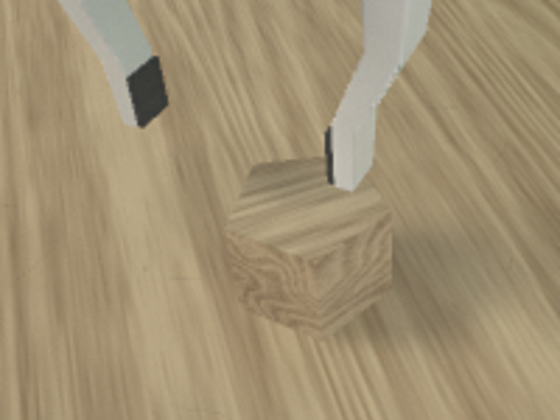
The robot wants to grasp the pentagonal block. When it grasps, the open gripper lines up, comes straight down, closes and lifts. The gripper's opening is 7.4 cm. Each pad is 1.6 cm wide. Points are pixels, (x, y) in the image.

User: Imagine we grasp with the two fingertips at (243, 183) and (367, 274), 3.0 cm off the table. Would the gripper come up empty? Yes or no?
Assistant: No
